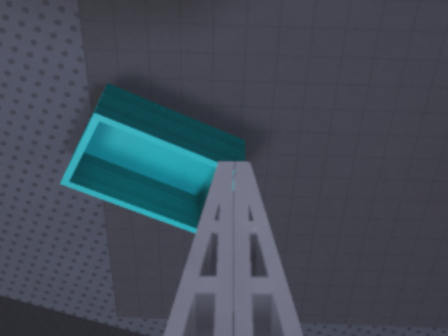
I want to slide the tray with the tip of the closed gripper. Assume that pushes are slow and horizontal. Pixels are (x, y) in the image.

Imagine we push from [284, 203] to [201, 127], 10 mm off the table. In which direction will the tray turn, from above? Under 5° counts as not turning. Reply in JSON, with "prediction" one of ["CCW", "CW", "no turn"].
{"prediction": "CCW"}
